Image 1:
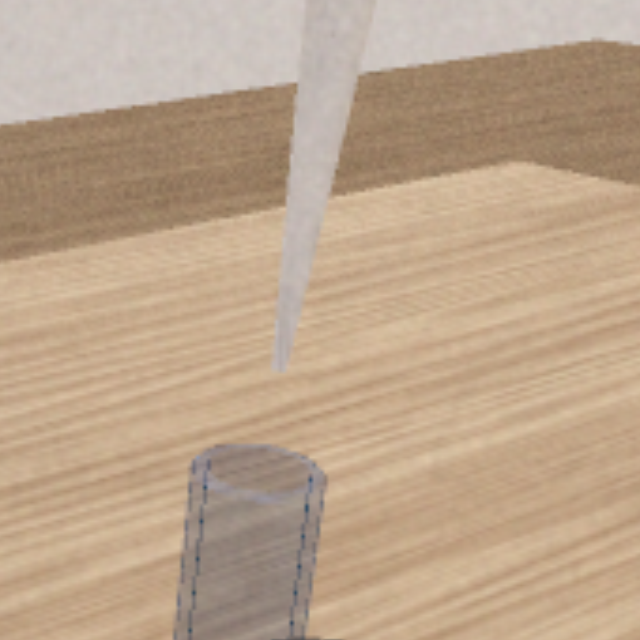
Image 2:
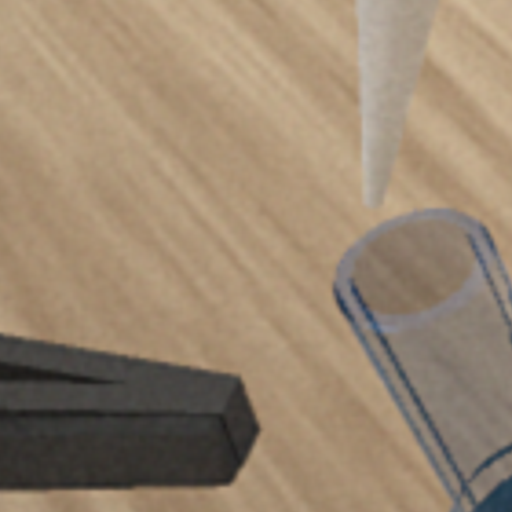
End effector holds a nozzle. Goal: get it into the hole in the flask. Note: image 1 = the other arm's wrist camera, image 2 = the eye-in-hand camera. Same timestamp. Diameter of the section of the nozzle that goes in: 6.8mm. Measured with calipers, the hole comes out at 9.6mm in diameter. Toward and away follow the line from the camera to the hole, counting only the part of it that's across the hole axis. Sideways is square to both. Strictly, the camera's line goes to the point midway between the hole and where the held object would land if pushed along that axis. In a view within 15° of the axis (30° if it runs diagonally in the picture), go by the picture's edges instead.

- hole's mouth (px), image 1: [259, 469]
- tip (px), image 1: [278, 371]
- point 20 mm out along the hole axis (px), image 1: [284, 260]
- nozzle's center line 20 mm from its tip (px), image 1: [316, 147]
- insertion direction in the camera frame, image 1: [-0.17, 0.90, 0.40]
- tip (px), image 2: [374, 201]
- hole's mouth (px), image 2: [413, 265]
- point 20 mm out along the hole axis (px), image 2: [335, 111]
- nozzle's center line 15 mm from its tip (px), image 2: [387, 85]
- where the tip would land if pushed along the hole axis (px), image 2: [410, 272]
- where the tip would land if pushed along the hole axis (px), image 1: [266, 470]
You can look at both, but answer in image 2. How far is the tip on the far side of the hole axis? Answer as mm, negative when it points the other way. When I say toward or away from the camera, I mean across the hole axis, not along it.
-0.5
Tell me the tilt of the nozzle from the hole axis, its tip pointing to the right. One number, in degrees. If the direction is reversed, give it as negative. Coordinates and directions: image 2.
-16.2
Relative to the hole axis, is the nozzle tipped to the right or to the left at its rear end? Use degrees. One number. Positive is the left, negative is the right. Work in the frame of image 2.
-16.2
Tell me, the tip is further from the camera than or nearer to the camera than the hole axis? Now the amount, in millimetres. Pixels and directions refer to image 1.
nearer, 0.1 mm
